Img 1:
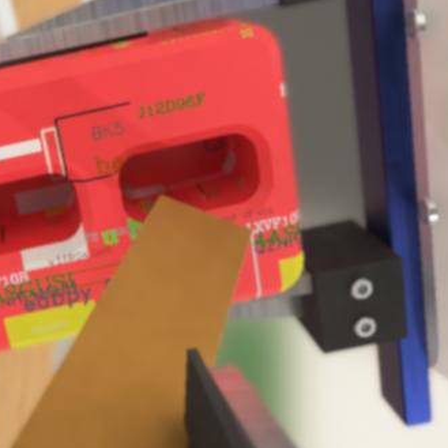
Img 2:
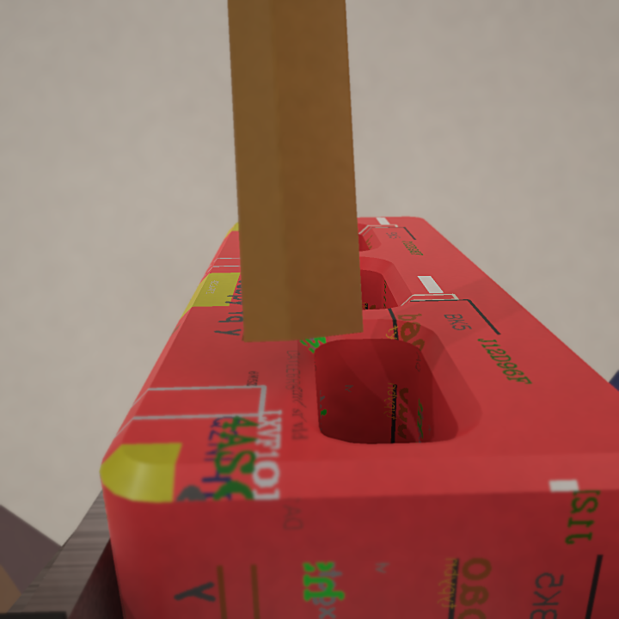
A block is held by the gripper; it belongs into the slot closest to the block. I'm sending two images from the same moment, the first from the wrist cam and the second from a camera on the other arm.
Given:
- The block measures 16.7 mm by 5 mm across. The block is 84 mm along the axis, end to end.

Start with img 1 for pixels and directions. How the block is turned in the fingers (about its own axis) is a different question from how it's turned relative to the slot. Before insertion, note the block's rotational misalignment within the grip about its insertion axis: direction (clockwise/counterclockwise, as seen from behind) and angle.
Clockwise, 17°
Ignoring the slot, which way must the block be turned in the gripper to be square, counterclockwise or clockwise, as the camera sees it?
It must be turned counterclockwise in the gripper.
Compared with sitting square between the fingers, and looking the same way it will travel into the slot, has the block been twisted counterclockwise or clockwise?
clockwise
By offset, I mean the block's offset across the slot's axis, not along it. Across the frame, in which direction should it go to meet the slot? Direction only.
left
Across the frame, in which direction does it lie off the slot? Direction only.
right
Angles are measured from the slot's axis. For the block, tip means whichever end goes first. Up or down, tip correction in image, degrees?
Down 6°
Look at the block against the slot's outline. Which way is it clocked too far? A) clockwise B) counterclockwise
A
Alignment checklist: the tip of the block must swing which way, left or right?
left
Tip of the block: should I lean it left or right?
Left.
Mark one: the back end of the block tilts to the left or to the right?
left
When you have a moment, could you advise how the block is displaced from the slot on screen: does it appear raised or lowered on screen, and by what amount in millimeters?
Lowered, 7 mm
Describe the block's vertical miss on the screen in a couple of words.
Too far down
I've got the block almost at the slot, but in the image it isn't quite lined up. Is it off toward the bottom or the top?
bottom
